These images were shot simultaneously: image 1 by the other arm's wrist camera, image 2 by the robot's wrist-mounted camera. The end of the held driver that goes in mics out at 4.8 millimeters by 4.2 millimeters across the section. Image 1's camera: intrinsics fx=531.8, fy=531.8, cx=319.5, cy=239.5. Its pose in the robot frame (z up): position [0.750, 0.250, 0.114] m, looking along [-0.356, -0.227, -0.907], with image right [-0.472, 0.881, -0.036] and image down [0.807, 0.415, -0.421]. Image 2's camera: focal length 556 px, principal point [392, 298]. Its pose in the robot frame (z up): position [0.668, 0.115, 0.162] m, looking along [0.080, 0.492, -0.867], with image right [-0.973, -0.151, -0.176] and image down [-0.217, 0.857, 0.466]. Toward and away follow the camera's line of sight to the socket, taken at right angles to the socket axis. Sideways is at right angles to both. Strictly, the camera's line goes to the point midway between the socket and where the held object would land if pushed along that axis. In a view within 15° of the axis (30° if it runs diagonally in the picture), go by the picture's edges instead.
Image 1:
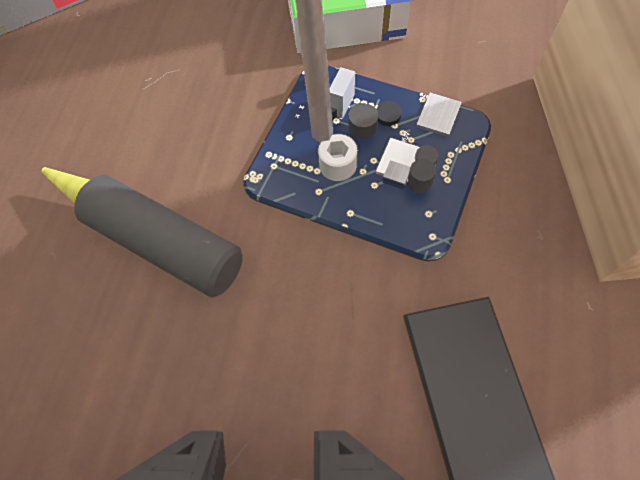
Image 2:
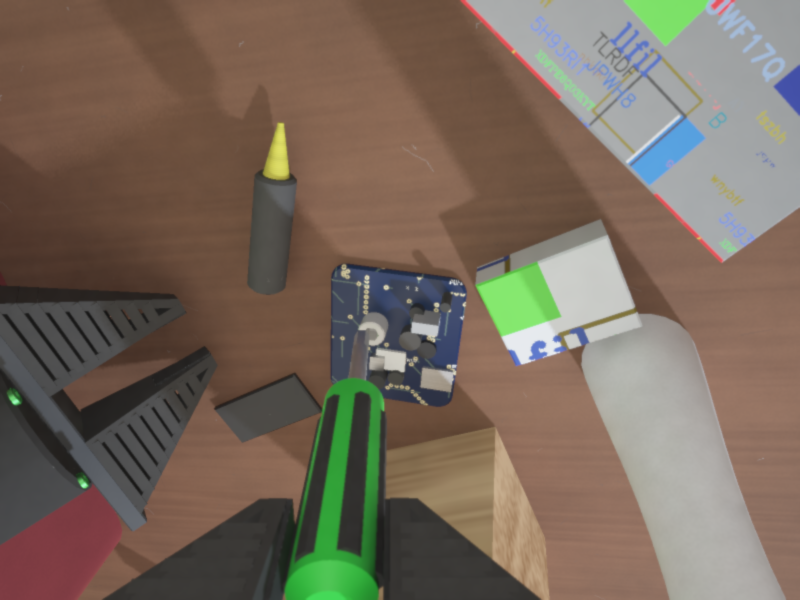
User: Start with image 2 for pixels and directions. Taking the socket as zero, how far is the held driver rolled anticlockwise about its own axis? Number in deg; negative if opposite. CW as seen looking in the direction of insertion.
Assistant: 4
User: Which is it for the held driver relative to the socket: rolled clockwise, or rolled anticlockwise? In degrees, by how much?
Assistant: Anticlockwise, 4 degrees
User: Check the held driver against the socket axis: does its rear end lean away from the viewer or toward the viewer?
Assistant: Toward
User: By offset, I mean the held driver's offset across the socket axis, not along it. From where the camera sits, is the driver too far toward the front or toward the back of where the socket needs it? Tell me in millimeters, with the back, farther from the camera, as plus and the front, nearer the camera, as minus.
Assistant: -2 mm
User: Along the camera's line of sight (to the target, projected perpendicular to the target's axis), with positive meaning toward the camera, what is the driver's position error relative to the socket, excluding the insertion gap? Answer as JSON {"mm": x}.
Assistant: {"mm": 2}
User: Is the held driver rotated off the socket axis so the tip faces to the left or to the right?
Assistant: Left
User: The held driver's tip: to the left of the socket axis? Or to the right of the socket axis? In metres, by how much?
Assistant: Left, 0.002 m
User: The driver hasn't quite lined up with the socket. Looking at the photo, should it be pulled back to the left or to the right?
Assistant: It should be pulled back to the right.
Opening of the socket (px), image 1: [337, 149]
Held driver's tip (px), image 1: [322, 135]
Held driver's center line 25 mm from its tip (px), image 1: [312, 35]
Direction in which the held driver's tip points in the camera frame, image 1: [0.08, 0.59, 0.80]
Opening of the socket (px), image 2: [371, 334]
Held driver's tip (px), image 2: [362, 335]
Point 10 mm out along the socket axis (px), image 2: [364, 350]
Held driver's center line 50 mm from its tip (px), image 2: [351, 427]
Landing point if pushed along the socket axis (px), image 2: [366, 326]
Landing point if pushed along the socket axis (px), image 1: [323, 151]
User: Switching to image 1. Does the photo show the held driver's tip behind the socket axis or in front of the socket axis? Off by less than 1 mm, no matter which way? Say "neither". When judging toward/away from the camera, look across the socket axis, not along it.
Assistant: neither
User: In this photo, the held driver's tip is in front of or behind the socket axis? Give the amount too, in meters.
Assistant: 0.000 m
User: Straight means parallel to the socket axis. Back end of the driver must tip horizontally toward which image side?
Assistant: Right
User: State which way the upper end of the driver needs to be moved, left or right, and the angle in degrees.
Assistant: Right, 3 degrees
